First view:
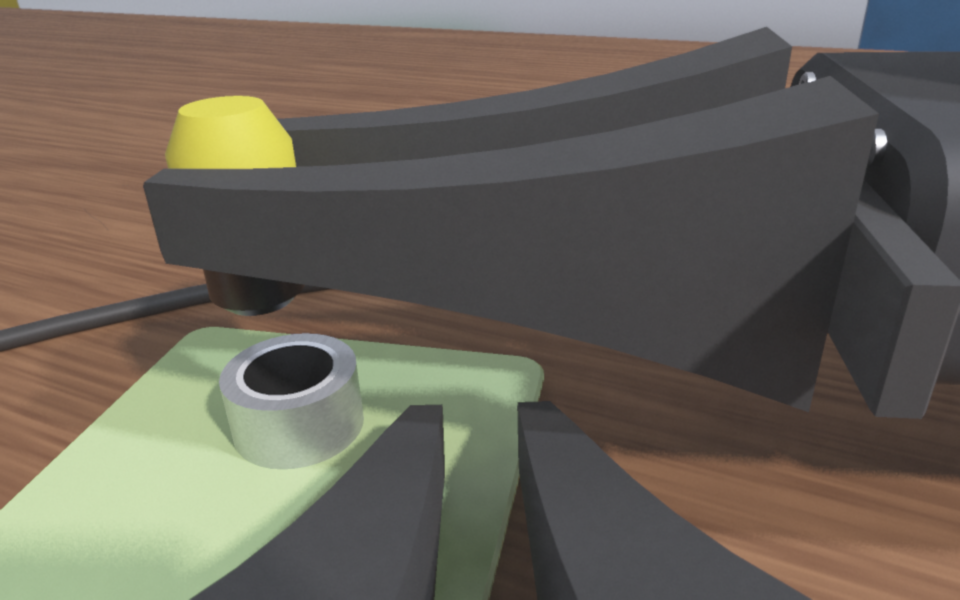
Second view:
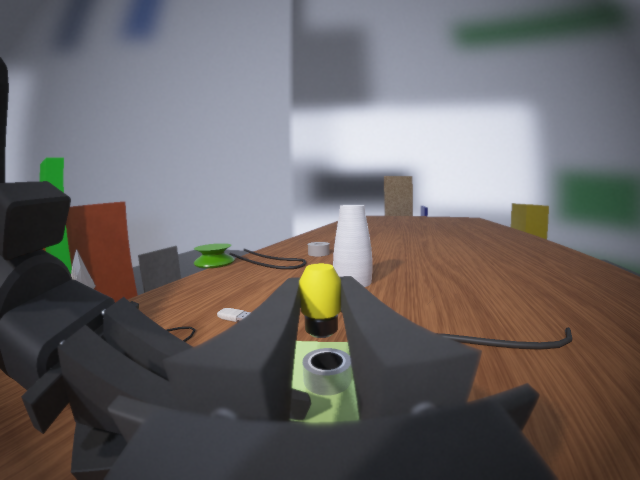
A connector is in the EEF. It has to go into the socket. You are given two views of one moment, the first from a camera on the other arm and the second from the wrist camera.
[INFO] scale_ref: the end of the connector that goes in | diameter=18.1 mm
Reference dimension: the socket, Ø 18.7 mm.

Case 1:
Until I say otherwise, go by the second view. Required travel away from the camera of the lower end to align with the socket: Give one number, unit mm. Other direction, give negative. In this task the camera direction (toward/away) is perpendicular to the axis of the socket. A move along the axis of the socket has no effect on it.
-1.9
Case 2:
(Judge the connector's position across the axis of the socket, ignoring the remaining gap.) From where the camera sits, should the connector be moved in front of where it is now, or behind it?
in front
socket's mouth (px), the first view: (288, 369)
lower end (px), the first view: (260, 299)
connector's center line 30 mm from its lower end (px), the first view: (230, 150)
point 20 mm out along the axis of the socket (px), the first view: (272, 285)
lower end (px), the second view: (321, 332)
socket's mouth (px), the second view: (326, 360)
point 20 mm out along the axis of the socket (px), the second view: (326, 331)
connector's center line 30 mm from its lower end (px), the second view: (320, 281)
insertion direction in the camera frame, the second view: [0.03, 0.99, 0.16]
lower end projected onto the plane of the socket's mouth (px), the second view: (322, 359)
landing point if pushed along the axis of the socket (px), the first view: (275, 375)
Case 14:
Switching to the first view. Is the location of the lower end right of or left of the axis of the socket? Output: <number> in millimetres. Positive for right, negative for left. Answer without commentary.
-2.8
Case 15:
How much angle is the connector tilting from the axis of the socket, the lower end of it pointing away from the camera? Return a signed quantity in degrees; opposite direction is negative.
0
